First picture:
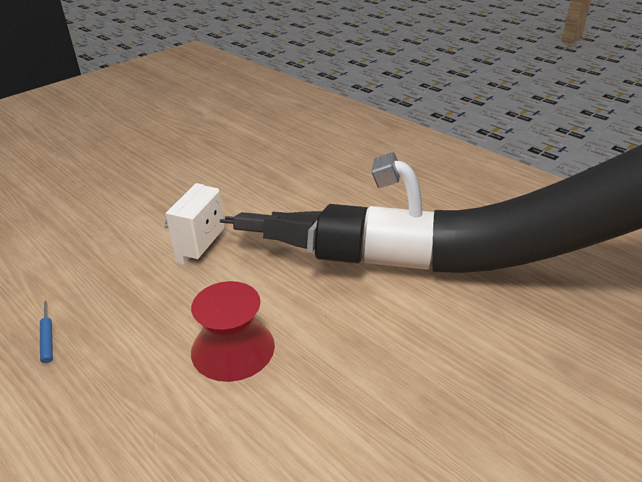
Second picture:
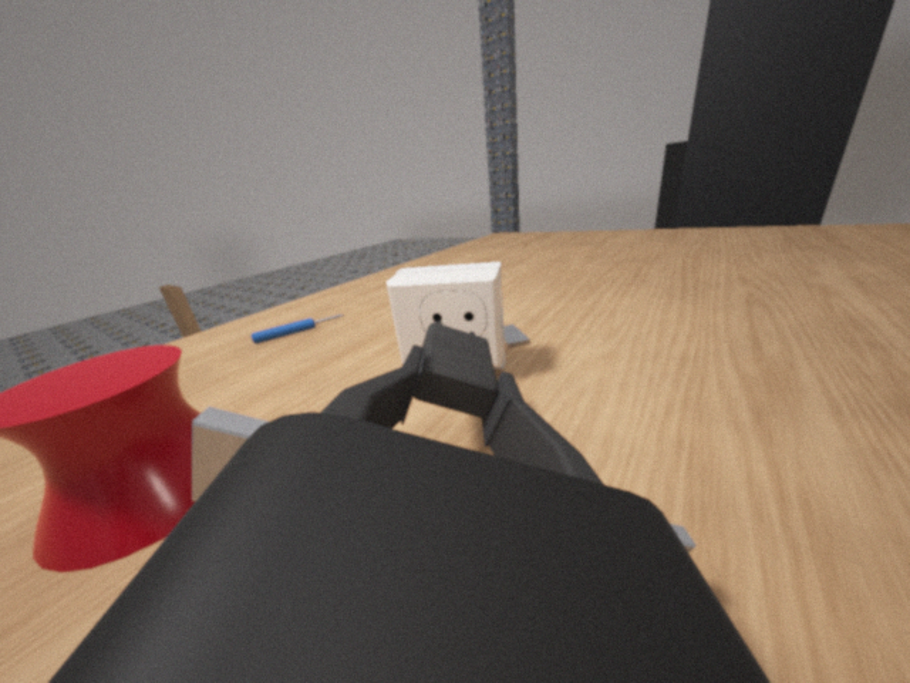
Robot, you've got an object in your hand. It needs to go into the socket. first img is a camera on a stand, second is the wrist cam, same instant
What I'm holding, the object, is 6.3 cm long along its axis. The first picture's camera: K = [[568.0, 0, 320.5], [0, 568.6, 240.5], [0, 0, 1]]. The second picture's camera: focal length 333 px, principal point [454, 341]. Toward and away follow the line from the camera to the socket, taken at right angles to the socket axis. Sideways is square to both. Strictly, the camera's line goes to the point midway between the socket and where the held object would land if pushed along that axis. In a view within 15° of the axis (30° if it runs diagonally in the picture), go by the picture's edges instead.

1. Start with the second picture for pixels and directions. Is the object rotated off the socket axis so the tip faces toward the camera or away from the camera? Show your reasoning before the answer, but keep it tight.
Tip at [455, 329]
50 mm back along its center line: [455, 376]
If it were straight, that would be at [433, 376]
The difference has a component of 8.2 px toward the camera
At about 1.99 px/mm, that's 8.2 / 1.99 = 4.1 mm
Its tail end leans asin(4.1 / 50) = 5° that way, so its tip points away from the camera
Answer: away
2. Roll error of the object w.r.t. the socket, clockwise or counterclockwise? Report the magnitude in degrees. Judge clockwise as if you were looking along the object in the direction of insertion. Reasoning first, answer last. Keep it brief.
Across its tip, its midline runs from [435, 323] to [475, 335]
Matched to the socket, that would run from [434, 331] to [476, 327]
So it's rolled about 25° clockwise
Answer: 25 degrees clockwise
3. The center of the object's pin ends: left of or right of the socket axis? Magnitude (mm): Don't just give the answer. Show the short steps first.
Tip at [455, 329], socket at [452, 317]
Gap along the axis ≈ 12.5 mm
Pushed straight in, it lands at [459, 321]
Its miss has a component of 7.6 px right
Scale that way ≈ 1.71 px/mm
Offset = 7.6 / 1.71 = 4.4 mm
Answer: 4.4 mm right
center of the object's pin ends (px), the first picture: [222, 219]
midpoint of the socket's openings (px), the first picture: [211, 217]
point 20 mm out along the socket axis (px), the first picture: [226, 220]
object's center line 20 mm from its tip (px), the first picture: [239, 220]
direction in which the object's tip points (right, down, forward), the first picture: [-0.99, -0.10, 0.13]
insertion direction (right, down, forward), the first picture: [-0.94, -0.20, 0.28]
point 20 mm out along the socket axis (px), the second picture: [445, 330]
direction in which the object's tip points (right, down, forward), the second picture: [0.00, -0.43, 0.90]
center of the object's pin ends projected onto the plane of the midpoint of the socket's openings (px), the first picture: [213, 217]
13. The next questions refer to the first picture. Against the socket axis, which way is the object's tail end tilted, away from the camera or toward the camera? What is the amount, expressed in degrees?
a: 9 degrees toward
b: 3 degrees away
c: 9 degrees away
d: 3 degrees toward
c
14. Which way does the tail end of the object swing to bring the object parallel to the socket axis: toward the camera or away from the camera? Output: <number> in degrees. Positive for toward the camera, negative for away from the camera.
9
